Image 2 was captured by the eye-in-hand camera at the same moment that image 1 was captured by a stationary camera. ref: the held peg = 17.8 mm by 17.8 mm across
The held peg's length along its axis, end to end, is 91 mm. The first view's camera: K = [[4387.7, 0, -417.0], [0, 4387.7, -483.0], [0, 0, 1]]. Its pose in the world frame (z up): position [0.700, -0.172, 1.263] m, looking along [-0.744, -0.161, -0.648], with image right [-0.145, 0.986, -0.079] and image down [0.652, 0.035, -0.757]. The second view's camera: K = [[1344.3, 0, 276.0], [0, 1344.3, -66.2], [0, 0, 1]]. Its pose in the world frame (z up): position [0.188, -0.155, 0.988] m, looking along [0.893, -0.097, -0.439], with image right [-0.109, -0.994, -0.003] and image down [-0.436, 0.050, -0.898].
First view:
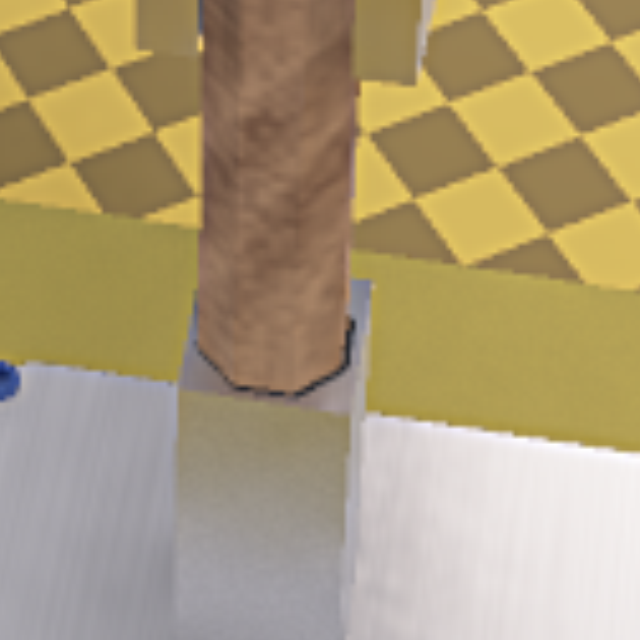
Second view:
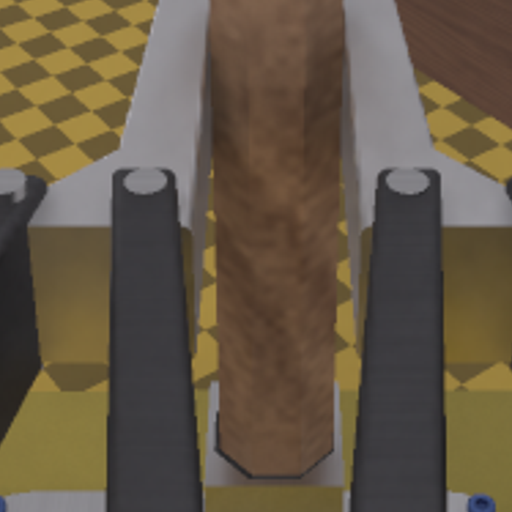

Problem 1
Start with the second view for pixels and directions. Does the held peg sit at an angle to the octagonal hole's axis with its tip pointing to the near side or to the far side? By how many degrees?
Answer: 0 degrees

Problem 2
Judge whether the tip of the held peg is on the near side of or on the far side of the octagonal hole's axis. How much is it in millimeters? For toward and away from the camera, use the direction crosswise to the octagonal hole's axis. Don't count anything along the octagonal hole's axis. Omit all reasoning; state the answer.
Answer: 0.0 mm

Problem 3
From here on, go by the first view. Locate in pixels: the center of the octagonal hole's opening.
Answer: (275, 334)

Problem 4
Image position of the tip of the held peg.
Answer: (273, 333)

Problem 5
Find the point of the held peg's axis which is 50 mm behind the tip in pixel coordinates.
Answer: (281, 62)

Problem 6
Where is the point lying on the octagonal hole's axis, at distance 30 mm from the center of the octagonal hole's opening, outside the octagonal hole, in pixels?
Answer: (281, 176)

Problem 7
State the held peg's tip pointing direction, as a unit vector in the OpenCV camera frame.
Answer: [0.08, 0.76, 0.65]

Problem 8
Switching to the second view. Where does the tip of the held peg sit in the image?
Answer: (276, 430)

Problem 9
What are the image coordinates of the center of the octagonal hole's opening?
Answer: (274, 431)

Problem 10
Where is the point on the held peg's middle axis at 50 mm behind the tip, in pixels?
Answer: (276, 174)

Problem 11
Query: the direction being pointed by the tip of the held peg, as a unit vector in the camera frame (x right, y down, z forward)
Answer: [0.00, 0.90, 0.44]

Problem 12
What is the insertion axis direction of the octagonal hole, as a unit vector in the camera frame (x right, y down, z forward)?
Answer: [0.00, 0.90, 0.44]

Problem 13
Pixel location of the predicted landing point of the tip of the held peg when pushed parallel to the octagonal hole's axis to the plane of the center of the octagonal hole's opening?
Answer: (276, 431)

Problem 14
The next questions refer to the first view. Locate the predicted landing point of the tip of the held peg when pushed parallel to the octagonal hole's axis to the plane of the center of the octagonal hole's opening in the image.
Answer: (273, 333)

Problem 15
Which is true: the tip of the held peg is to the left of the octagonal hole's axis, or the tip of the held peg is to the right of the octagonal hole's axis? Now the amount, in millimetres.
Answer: left, 0.3 mm
